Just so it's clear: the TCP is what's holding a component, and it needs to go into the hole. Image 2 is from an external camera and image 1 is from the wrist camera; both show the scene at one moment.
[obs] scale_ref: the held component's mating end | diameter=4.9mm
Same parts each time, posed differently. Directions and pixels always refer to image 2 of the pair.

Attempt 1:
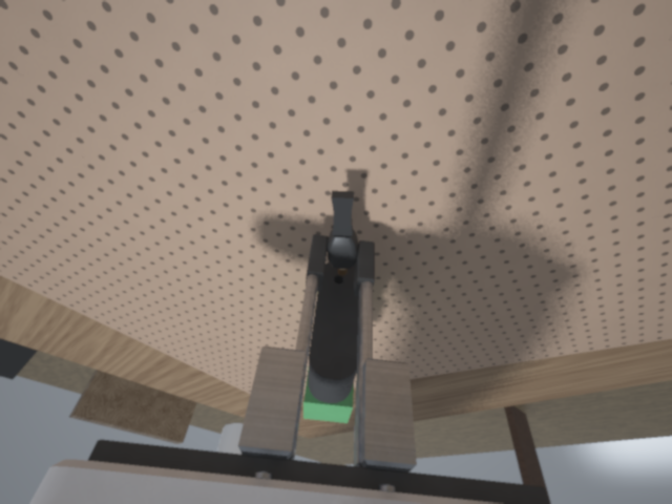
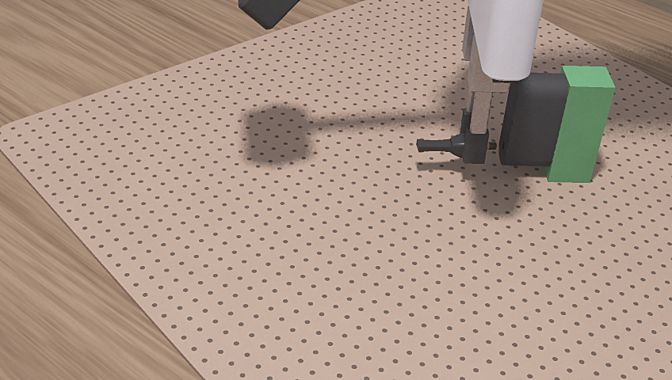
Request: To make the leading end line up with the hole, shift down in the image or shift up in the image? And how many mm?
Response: Up, 0.4 mm
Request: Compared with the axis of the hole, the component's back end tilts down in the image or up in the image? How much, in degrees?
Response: Down, 1°
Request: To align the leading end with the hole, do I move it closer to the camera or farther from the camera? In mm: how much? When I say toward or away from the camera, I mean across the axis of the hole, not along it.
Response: Closer, 2.2 mm

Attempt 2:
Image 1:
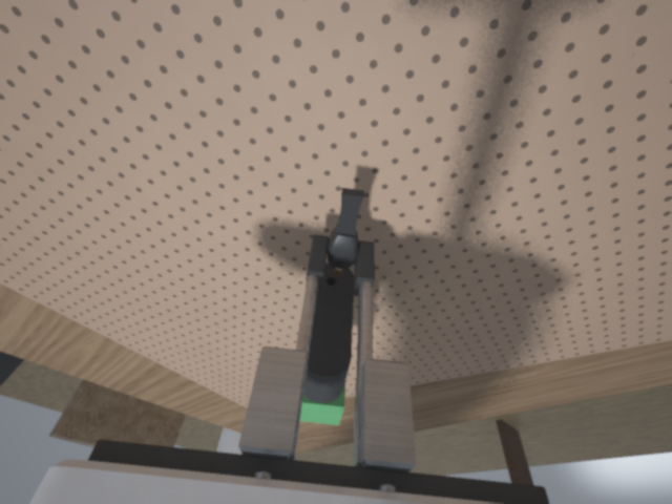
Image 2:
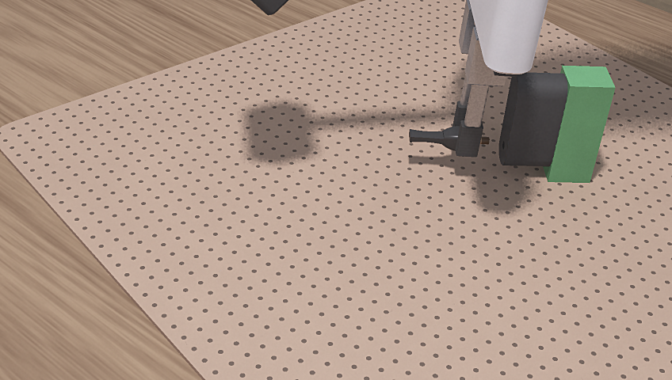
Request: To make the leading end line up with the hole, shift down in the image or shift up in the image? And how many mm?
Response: Down, 2.9 mm
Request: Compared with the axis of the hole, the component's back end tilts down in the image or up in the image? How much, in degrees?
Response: Up, 2°
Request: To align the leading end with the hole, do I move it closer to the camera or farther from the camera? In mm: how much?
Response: Closer, 1.5 mm

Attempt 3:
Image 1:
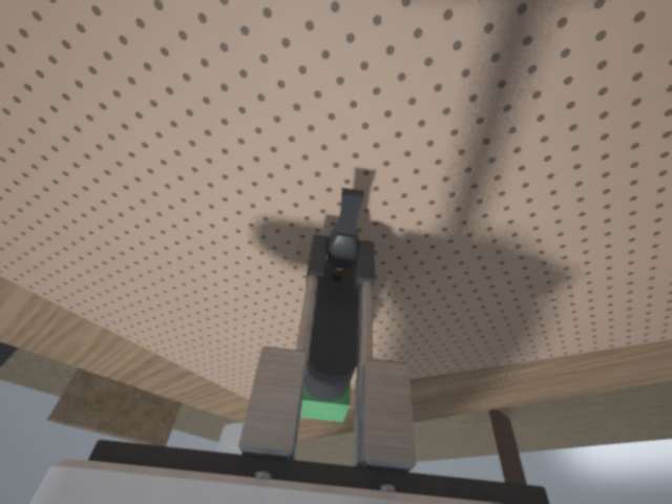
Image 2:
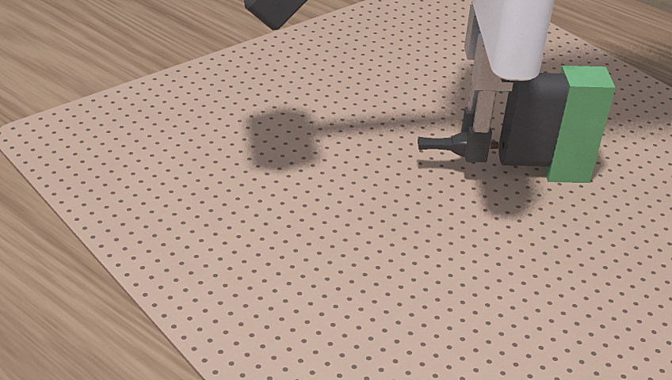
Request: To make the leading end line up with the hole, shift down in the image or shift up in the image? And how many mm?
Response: 0.0 mm
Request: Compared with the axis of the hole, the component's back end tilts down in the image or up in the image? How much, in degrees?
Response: 0°
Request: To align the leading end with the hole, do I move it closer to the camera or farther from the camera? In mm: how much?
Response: 0.0 mm

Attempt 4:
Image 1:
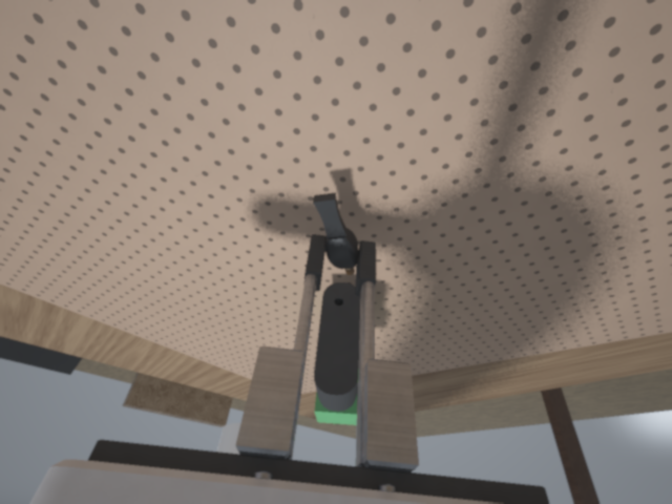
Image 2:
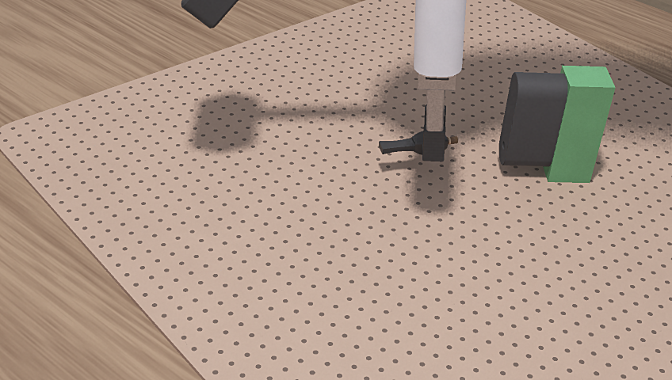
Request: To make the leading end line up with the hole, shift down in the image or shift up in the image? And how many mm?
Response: Down, 2.9 mm
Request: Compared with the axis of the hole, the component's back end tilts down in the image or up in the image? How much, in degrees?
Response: Down, 7°
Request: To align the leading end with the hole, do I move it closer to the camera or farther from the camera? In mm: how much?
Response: Closer, 5.9 mm

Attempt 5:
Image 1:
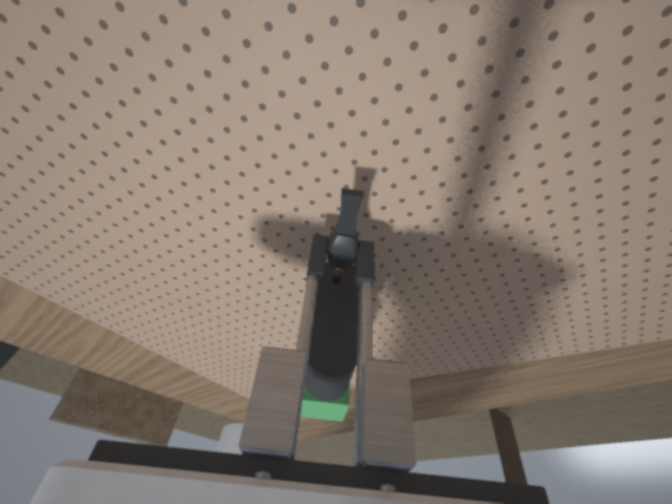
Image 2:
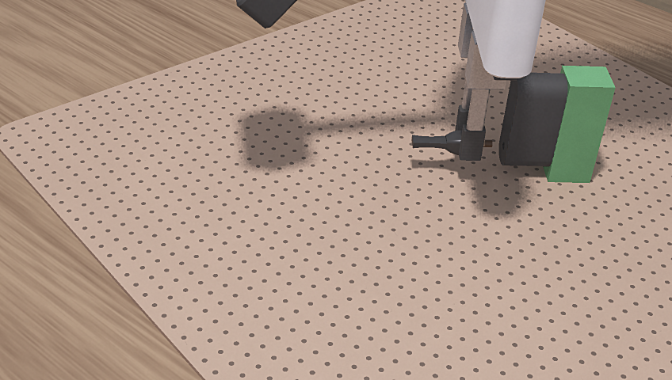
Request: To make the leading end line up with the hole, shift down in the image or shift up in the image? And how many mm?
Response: Down, 1.0 mm
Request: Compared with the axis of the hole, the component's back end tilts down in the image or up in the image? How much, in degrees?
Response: 0°
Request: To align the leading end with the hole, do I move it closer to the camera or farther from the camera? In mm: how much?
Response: Farther, 0.8 mm

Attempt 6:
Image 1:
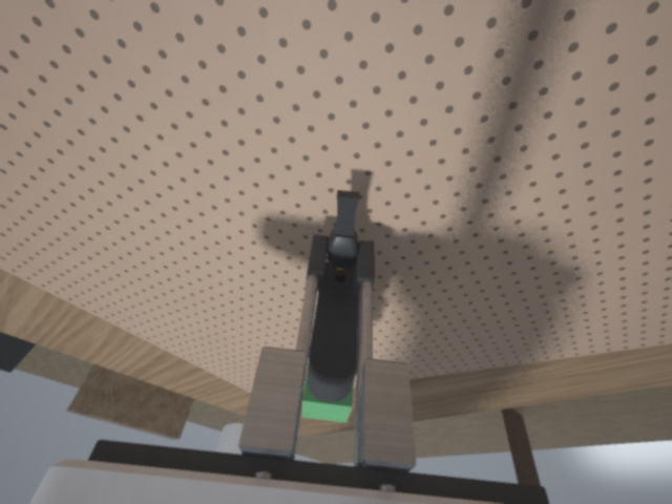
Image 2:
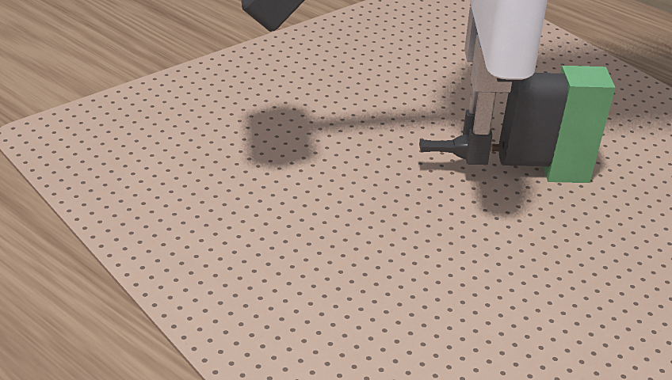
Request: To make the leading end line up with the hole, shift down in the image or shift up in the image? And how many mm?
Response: Up, 1.6 mm
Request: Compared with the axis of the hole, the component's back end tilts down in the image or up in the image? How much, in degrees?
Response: 0°
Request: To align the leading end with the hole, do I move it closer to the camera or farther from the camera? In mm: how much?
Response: Closer, 0.7 mm
